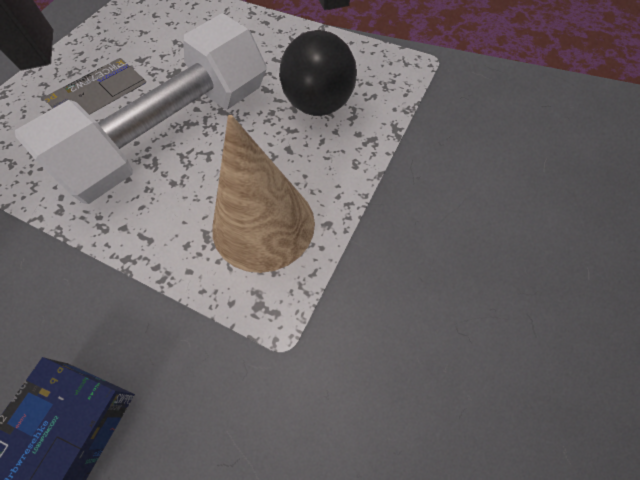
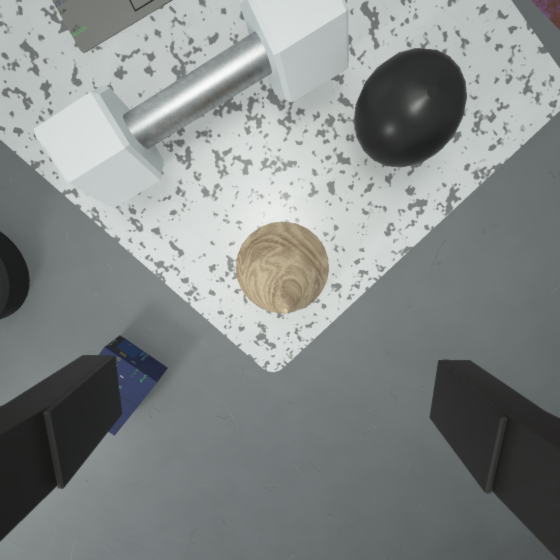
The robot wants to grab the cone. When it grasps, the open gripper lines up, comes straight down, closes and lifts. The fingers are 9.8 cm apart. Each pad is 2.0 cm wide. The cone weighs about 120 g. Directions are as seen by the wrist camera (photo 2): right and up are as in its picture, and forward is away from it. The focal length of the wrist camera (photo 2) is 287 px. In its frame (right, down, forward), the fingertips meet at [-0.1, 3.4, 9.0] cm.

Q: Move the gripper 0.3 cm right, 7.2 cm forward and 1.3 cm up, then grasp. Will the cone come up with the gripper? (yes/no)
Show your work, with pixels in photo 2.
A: Open fingertips: [196, 314] and [370, 317]
Their height above the table: 9.3 cm
Way in: clear.
The fingers overlap it by 1.9 cm from their tips.
Width at the pads: 1.5 cm
Once gripped, the pads press on it about 20° from head-on.
Weight: about 120 g
Center of mass: [282, 275], 0.3 cm horizontally from the middle of where it's gripped
The pads can hold that.
Answer: yes
